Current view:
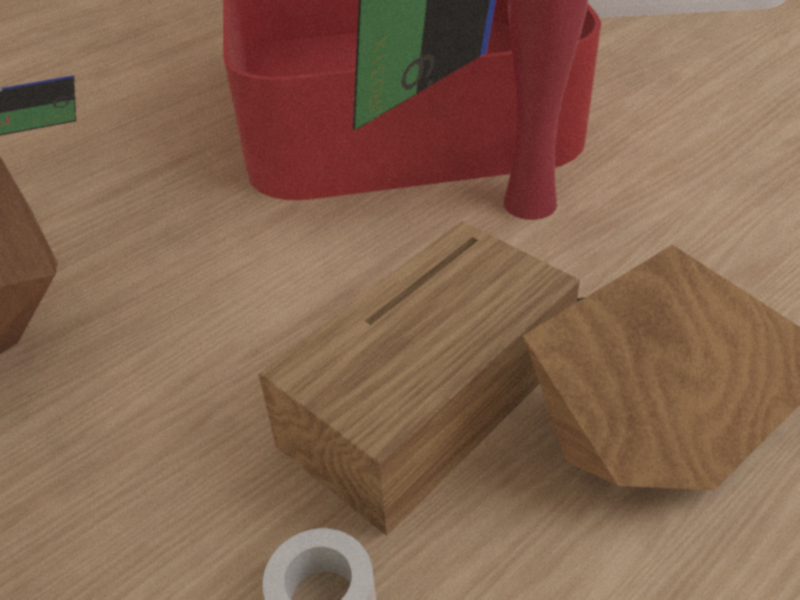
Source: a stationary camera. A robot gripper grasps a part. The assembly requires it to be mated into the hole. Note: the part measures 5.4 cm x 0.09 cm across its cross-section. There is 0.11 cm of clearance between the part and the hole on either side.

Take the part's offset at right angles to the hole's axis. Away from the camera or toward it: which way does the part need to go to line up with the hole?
away
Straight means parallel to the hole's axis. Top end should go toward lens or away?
away
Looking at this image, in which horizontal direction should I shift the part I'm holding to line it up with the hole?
To the left.
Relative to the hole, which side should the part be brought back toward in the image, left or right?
Left
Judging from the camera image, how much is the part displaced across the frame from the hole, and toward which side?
1.1 mm toward the right
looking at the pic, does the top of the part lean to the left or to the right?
right
